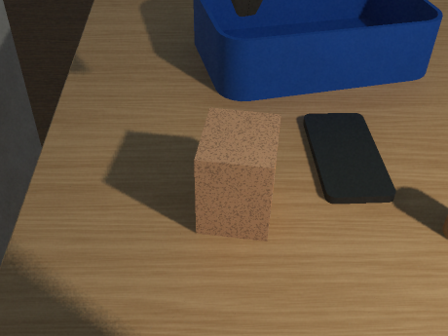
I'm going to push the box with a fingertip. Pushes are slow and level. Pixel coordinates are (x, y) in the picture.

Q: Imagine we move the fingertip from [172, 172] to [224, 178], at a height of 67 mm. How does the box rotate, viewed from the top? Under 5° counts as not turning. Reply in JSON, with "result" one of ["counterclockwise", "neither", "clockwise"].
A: {"result": "counterclockwise"}

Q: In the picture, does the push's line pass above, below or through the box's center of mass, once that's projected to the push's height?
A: Below it

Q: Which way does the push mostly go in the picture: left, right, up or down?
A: right
